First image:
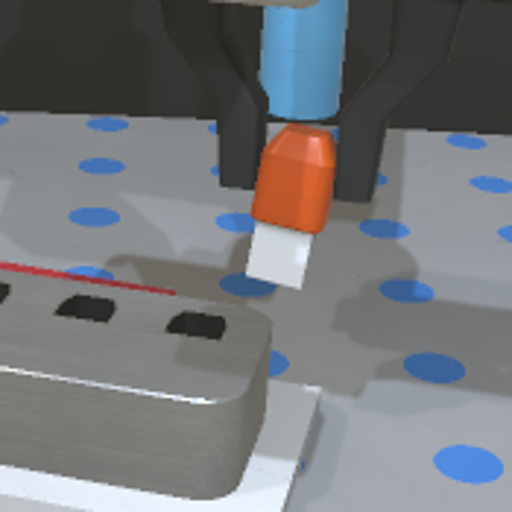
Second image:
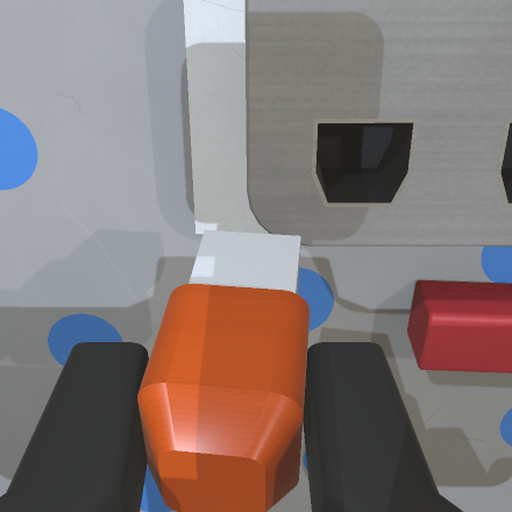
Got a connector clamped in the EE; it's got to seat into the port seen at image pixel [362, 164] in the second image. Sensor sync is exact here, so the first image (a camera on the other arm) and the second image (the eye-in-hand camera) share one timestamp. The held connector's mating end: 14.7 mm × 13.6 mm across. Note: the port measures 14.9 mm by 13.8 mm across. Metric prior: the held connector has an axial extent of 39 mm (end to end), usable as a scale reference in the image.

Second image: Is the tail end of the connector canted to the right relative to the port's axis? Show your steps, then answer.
Leading end at (252, 267)
30 mm back along its center line: (224, 419)
If it were straight, that would be at (249, 395)
The difference has a component of 30.0 px to the left
At about 8.23 px/mm, that's 30.0 / 8.23 = 3.6 mm
Its tail end leans asin(3.6 / 30) = 7° that way, so its leading end points to the right
Answer: No

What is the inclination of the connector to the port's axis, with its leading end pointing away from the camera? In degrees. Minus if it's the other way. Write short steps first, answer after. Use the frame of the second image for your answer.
Leading end at (252, 267)
30 mm back along its center line: (224, 419)
If it were straight, that would be at (249, 395)
The difference has a component of 24.2 px further from the camera
At about 6.42 px/mm, that's 24.2 / 6.42 = 3.8 mm
Its tail end leans asin(3.8 / 30) = 7° that way, so its leading end points nearer to the camera
Answer: -7

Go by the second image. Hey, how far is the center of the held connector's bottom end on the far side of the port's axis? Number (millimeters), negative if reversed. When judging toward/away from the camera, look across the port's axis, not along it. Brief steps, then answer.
The second image: leading end at (252, 267), port at (362, 164)
The first image: leading end at (277, 276), port at (198, 324)
Let g be the gap along the axis, d the offset away from the second image's camera, and s the offset to the right in the second image
s ≈ -19.4 mm
In the second image it looks 9.3 mm out along the axis: 0.39 g + 0.9 d + 0.21 s = 9.3
In the first image it looks 13.9 mm out along the axis: 0.89 g + 0.45 d + 0.02 s = 13.9
Solving: g = 10.9 mm, d = 10.1 mm
Answer: 10.1

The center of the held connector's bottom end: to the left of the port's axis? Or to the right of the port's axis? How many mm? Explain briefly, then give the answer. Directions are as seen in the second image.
Leading end at (252, 267), port at (362, 164)
Gap along the axis ≈ 11.1 mm
Pushed straight in, it lands at (253, 234)
Its miss has a component of 117.0 px to the left
Scale that way ≈ 6.02 px/mm
Offset = 117.0 / 6.02 = 19.4 mm
Answer: 19.4 mm left

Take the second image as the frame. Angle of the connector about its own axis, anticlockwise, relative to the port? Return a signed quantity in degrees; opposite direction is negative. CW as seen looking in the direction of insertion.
-1

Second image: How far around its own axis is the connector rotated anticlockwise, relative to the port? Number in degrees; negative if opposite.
-1
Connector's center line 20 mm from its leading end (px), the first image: (292, 203)
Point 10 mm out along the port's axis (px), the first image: (200, 289)
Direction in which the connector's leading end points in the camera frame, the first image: [-0.19, 0.93, 0.30]
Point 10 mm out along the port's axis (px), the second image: (371, 189)
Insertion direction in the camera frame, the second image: [0.02, -0.49, 0.87]
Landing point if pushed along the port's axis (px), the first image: (274, 313)

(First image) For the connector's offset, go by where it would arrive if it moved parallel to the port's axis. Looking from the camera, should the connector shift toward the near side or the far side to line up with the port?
Near side

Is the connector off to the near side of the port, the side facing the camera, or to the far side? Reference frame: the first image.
far
